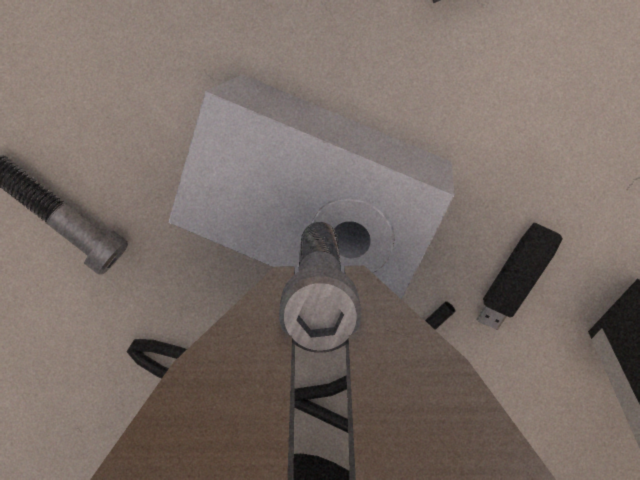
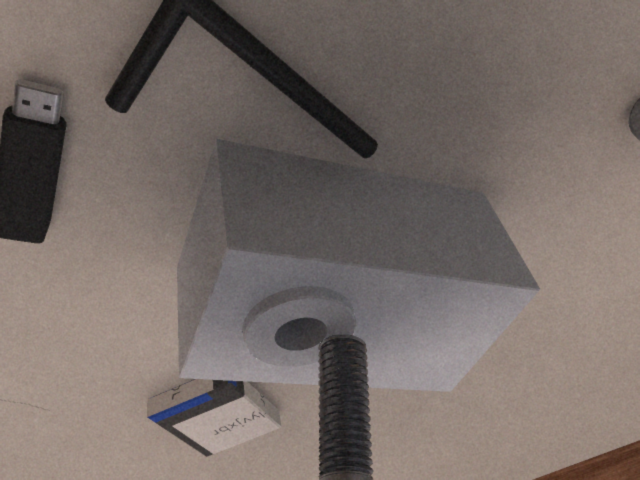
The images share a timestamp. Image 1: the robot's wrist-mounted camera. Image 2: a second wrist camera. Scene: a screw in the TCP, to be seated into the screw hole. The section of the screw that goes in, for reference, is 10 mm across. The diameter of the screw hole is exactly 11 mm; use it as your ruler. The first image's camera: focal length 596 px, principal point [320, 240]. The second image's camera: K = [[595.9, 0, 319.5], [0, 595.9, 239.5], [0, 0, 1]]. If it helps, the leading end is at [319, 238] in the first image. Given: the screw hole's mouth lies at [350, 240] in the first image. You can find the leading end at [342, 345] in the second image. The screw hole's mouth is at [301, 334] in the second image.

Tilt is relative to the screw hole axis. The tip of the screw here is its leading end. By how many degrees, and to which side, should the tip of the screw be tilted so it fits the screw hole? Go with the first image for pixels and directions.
7.5° to the right
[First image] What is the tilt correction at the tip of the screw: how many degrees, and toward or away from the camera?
9.8° toward the camera
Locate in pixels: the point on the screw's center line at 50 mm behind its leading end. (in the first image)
[320, 312]
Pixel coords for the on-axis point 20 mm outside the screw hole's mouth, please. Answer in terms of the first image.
[339, 271]
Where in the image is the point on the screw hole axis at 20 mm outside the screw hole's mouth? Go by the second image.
[318, 422]
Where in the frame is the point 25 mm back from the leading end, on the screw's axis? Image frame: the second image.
[345, 469]
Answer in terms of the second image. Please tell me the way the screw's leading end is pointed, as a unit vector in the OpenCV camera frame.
[0.00, -0.78, 0.63]
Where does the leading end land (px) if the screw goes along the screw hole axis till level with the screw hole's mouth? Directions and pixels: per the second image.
[339, 332]
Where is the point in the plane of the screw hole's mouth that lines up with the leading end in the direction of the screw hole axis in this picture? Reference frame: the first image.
[321, 234]
